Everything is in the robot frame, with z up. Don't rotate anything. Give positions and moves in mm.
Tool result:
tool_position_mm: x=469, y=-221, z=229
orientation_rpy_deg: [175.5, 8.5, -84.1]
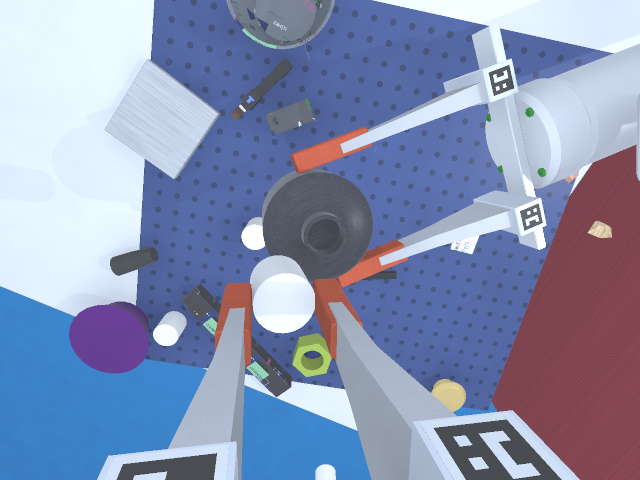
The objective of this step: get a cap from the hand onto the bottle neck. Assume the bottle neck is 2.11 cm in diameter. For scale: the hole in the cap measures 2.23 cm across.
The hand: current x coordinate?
469

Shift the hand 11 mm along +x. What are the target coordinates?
x=480, y=-221, z=229
